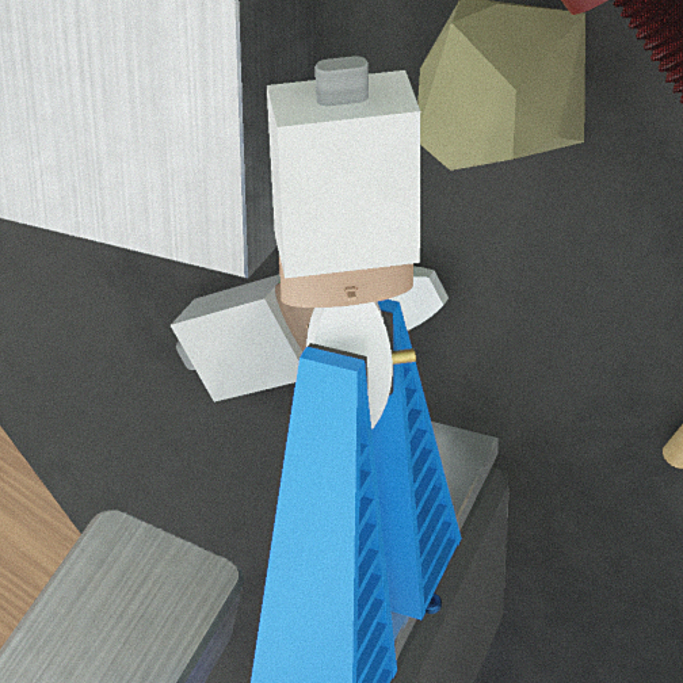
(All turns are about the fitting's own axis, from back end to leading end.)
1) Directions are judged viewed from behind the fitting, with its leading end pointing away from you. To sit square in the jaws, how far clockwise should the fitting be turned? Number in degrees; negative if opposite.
-31
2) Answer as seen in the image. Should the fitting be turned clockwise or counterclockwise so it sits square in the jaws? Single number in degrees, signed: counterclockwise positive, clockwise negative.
-31
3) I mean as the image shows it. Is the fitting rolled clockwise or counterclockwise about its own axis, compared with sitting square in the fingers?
Counterclockwise
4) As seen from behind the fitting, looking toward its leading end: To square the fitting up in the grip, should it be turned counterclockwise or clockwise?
Counterclockwise
